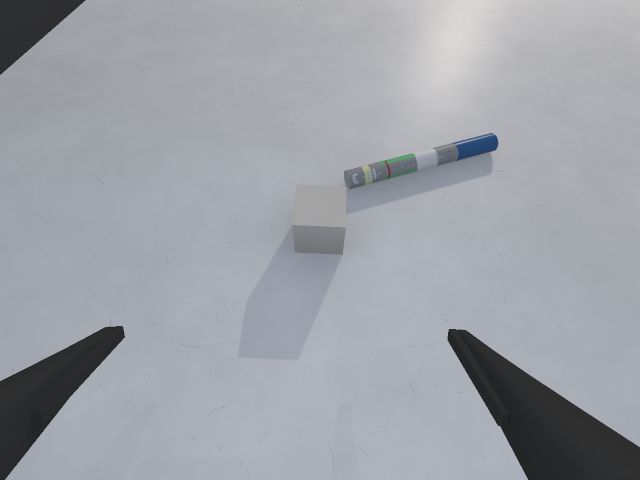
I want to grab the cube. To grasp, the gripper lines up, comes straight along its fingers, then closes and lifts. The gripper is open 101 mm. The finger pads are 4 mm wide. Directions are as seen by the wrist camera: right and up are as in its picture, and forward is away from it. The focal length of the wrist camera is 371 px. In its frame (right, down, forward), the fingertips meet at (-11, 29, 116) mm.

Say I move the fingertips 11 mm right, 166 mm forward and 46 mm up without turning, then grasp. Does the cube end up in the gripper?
Yes.

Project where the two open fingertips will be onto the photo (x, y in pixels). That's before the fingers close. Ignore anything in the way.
(254, 217) and (386, 218)

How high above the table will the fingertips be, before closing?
12 mm

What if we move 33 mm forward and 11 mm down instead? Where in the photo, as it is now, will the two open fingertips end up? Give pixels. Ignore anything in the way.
(167, 338) and (419, 340)

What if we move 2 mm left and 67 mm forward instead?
(192, 297) and (396, 299)
